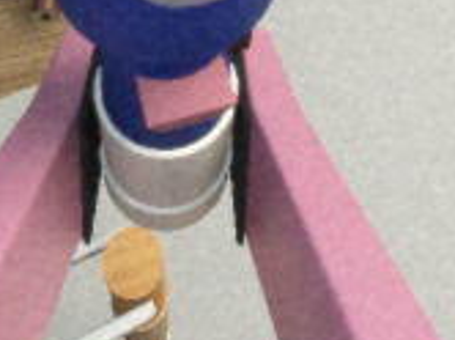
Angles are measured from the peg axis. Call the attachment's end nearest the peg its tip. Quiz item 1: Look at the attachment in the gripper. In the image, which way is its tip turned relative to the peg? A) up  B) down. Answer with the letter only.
B
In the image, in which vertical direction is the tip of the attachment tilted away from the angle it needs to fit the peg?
Down
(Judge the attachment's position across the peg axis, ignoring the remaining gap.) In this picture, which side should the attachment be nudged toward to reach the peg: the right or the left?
It should be nudged toward the left.
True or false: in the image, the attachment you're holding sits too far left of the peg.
False
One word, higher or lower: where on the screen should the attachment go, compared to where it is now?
lower
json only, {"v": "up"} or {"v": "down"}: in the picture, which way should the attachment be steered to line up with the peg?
{"v": "down"}
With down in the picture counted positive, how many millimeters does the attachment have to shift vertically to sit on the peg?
4.5 mm
